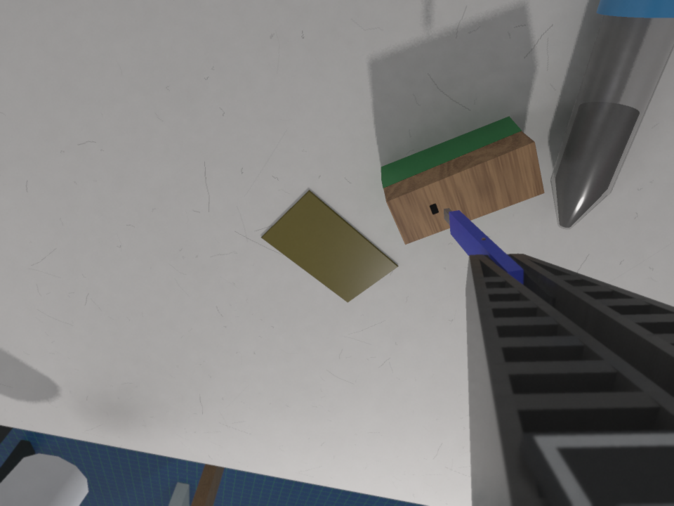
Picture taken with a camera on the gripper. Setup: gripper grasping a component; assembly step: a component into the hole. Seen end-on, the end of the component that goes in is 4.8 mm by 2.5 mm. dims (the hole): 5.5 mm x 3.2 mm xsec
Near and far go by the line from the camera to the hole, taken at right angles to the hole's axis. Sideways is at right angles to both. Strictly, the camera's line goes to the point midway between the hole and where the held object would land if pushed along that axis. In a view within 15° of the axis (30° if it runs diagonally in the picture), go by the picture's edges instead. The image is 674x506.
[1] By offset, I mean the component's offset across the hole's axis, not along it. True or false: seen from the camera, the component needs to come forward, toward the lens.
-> False
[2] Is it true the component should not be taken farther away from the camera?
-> No
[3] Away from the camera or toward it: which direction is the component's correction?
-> Away from the camera.
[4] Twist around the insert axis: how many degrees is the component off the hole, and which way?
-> 15.7°, clockwise
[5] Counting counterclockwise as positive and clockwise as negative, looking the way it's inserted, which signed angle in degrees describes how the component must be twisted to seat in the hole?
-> 15.7°
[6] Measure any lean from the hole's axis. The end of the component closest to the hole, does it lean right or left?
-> It leans left.
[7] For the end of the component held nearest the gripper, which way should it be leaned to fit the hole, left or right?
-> left
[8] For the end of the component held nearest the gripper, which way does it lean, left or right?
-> right
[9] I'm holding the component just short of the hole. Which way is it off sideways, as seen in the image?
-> Right.
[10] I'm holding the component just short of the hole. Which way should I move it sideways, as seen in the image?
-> Left.
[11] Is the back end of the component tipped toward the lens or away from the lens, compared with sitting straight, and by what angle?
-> Toward the lens, 11.3°
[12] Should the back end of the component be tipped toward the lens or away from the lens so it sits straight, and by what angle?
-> Away from the lens, 11.3°
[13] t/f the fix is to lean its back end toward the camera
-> false
